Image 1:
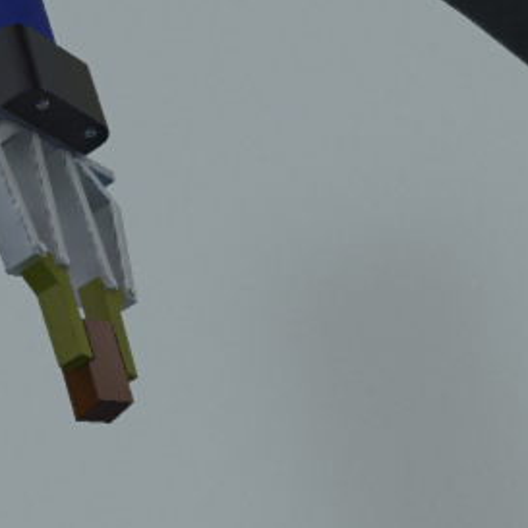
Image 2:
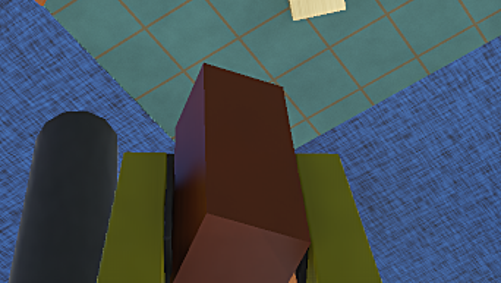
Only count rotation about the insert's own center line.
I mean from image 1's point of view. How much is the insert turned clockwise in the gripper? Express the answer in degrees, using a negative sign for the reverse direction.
-20
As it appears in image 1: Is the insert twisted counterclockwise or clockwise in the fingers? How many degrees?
20° counterclockwise
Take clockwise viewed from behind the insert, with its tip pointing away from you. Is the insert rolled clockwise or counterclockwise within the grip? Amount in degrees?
20° clockwise
